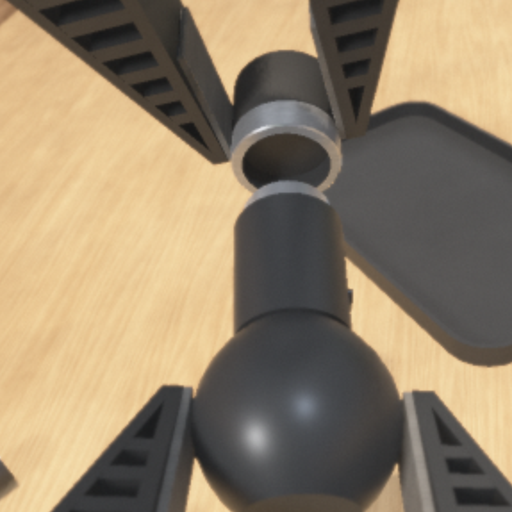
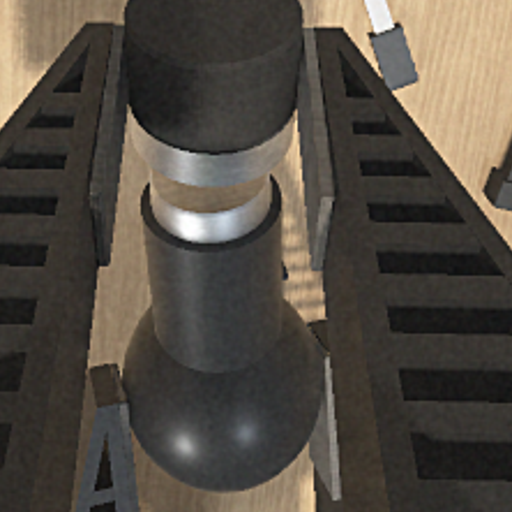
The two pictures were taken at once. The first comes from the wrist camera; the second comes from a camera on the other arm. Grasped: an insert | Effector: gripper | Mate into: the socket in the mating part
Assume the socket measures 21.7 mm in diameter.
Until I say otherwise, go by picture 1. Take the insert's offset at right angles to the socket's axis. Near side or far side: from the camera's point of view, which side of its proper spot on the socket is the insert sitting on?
Far side
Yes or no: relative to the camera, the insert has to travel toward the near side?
Yes
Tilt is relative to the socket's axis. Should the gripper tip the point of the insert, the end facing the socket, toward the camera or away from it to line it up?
Toward the camera
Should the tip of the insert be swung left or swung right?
It should be swung right.
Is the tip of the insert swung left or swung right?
It's swung left.
